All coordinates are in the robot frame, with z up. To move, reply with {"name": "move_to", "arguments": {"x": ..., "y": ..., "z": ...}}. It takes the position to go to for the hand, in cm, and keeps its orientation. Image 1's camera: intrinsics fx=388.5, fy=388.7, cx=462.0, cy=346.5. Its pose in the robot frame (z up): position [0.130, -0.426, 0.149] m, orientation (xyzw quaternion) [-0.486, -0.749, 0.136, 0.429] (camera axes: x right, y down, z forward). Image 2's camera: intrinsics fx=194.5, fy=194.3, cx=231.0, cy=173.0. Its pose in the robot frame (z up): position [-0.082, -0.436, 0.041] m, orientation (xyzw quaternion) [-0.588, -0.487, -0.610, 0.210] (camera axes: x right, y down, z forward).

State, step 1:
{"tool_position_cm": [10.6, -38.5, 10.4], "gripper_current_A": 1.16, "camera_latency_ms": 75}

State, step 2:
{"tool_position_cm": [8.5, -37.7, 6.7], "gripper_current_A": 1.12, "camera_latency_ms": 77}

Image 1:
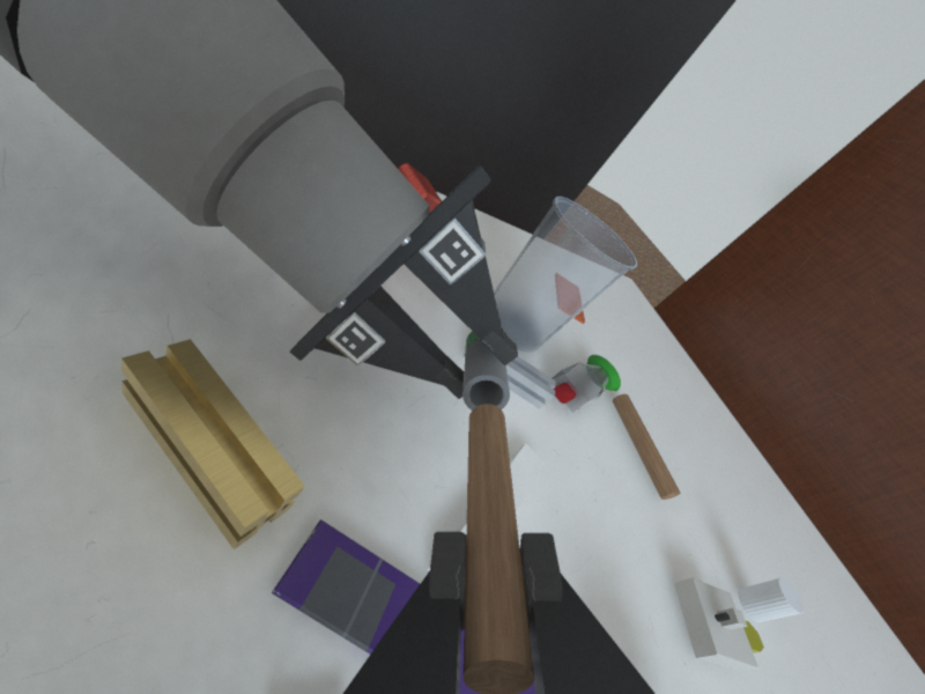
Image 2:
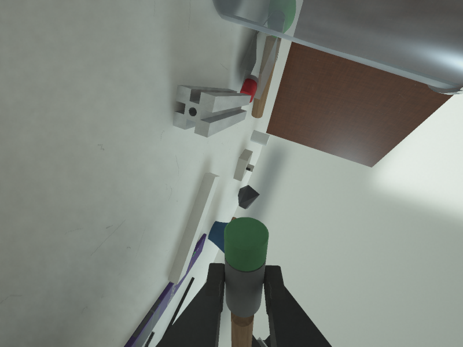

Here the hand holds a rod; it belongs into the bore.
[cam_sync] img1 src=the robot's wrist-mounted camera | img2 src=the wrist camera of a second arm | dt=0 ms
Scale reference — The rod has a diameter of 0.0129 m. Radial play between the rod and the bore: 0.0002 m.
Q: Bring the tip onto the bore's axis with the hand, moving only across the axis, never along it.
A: {"name": "move_to", "arguments": {"x": 8.5, "y": -37.7, "z": 6.7}}

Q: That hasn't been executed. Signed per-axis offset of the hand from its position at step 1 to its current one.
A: [-2.1, 0.8, -3.7]

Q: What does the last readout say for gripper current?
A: 1.12 A
